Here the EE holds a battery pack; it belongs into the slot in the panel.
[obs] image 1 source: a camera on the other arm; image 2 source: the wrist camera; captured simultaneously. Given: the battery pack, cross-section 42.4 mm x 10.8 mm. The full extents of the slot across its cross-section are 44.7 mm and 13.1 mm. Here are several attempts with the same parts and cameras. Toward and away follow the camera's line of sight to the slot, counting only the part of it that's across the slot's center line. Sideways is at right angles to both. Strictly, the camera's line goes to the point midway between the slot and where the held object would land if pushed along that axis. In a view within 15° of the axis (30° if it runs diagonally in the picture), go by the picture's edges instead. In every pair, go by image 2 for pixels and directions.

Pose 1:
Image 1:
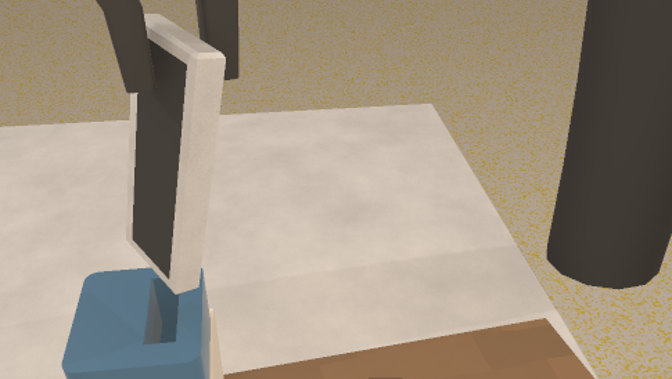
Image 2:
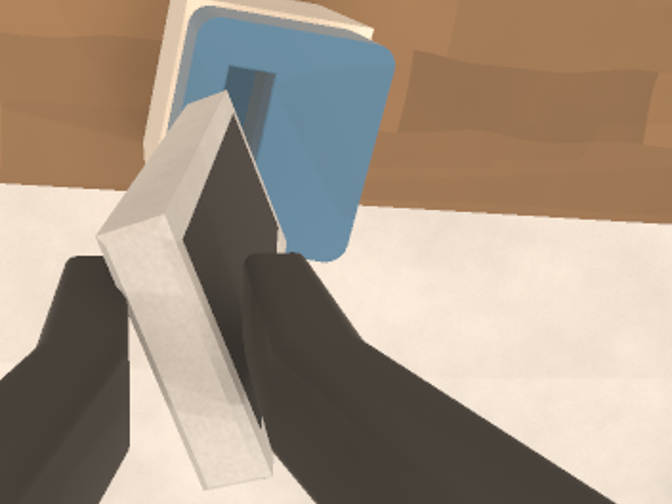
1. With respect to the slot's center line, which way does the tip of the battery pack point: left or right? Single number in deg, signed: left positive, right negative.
-11
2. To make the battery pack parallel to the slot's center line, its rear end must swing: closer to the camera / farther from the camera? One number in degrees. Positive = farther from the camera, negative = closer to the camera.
6
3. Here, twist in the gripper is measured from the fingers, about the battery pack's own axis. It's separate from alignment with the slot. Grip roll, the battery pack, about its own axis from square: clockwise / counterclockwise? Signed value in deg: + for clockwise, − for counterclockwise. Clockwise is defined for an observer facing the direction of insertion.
-22
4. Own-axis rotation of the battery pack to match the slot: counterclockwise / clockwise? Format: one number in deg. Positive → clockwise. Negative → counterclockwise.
33
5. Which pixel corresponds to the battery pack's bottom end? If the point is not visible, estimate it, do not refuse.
[237, 171]

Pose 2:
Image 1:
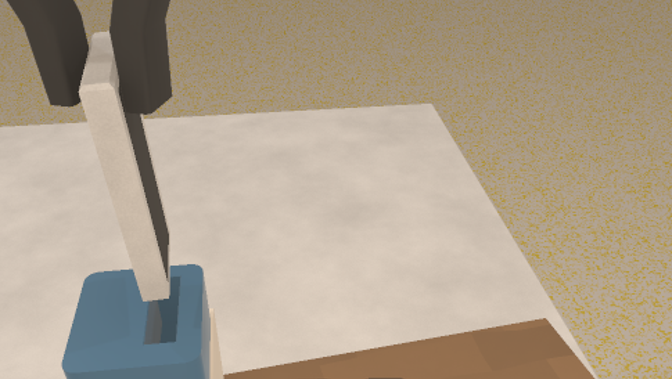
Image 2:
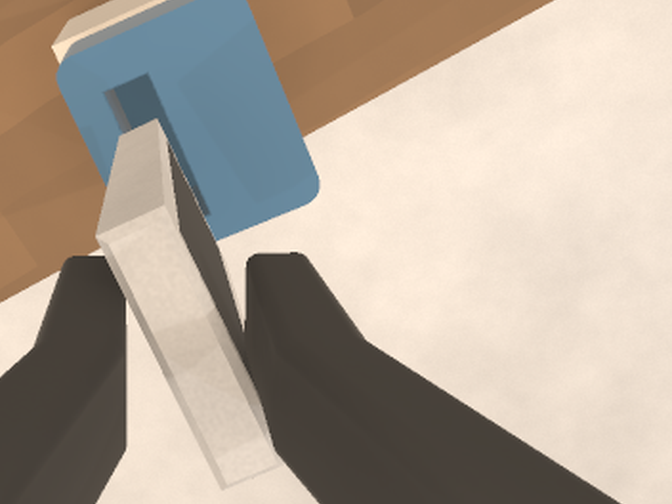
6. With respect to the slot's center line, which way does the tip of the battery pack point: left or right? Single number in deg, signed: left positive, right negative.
0
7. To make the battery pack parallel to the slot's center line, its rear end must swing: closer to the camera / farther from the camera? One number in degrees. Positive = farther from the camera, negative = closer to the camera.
6
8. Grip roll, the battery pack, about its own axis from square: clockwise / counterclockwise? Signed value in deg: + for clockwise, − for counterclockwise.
-24
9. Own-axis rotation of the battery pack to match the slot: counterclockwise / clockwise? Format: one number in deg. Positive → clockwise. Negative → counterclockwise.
2
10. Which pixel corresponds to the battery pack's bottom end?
[173, 198]

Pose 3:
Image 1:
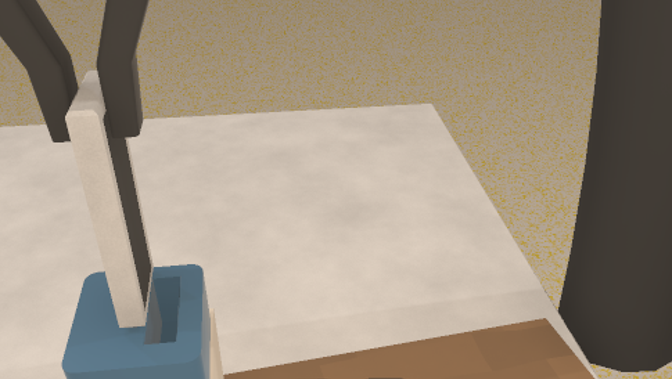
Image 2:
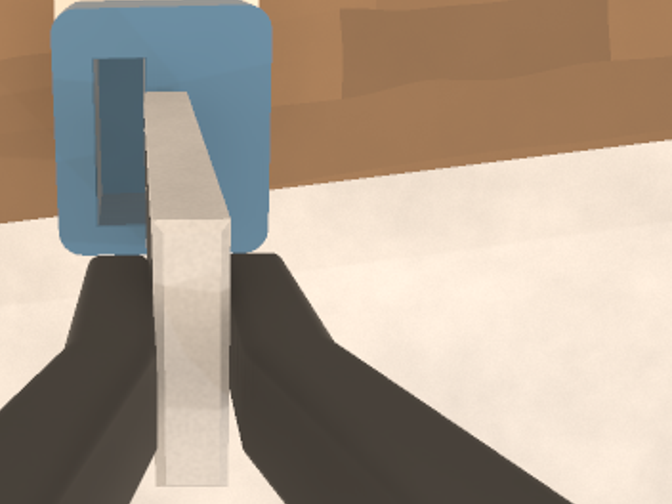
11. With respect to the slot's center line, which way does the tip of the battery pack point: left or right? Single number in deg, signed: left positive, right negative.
-1
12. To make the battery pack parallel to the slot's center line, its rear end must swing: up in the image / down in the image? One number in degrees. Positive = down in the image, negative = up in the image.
-1
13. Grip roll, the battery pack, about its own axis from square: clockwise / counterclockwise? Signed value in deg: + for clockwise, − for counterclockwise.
0
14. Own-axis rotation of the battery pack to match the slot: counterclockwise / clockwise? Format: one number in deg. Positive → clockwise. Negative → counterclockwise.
0
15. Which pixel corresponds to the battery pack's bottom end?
[165, 170]
